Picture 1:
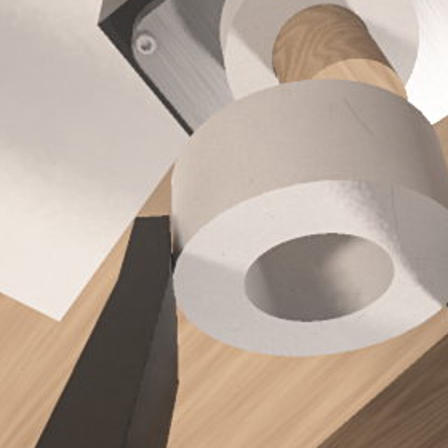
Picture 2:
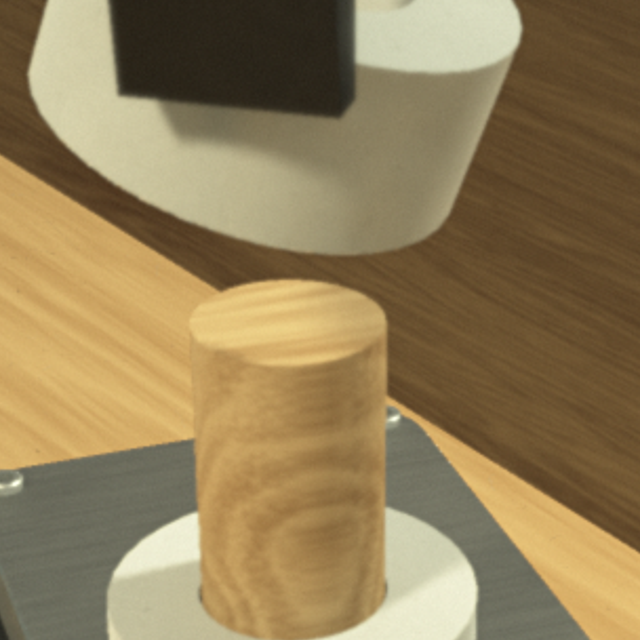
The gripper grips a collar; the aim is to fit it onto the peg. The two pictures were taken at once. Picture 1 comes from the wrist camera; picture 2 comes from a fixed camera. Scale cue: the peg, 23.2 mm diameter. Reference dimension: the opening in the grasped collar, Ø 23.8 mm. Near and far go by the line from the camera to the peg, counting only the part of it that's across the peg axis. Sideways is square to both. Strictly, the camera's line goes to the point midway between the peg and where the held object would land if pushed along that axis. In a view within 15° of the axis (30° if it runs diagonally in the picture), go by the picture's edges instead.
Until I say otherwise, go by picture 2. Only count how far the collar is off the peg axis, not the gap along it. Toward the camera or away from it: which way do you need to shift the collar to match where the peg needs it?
Away
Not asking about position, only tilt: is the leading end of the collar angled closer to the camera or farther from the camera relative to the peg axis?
Farther
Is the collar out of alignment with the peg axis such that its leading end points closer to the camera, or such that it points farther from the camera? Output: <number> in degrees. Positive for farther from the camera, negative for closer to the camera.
7
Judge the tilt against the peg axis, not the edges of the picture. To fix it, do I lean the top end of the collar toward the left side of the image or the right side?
Left side
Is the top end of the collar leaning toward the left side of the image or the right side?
Right side
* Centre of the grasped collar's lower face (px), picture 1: (303, 182)
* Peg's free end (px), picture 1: (350, 114)
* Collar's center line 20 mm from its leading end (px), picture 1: (317, 273)
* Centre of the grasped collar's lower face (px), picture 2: (246, 131)
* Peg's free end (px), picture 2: (288, 321)
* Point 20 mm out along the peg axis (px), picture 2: (284, 163)
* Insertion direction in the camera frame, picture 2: [-0.04, 0.88, 0.47]
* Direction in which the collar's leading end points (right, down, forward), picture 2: [-0.36, 0.79, 0.50]
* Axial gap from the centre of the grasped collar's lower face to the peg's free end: 2.9 cm
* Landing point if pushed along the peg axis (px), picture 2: (253, 371)
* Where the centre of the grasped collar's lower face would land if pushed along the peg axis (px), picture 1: (284, 118)
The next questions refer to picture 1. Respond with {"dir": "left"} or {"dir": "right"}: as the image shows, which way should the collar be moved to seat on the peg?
{"dir": "right"}
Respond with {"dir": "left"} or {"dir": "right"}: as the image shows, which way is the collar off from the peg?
{"dir": "left"}
